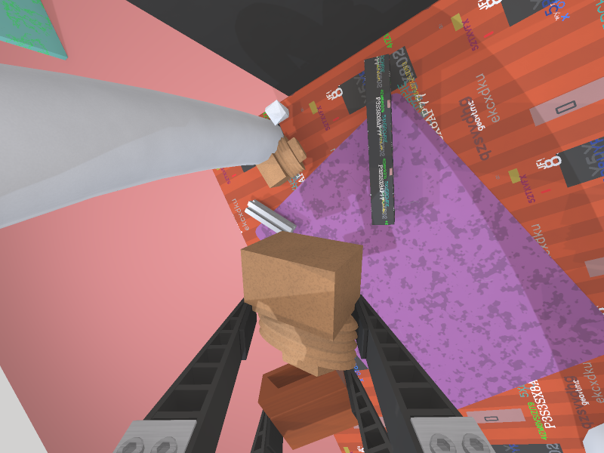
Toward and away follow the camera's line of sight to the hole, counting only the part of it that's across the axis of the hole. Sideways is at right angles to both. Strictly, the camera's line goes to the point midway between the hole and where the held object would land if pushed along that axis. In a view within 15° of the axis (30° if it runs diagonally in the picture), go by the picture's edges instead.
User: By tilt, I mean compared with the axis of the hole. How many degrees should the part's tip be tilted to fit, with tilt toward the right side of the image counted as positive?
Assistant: 25°
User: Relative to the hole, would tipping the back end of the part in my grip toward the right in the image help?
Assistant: No
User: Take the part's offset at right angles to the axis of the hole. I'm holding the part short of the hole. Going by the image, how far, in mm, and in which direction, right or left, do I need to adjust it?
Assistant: 6 mm, left
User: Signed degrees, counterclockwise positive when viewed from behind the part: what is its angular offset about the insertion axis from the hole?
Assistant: -30
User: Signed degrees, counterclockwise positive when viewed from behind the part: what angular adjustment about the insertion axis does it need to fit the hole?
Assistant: +30
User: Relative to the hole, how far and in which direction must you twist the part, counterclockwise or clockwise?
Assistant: Twist it 30° counterclockwise.
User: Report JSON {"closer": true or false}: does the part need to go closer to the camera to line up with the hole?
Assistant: {"closer": false}
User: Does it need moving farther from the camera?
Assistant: Yes.
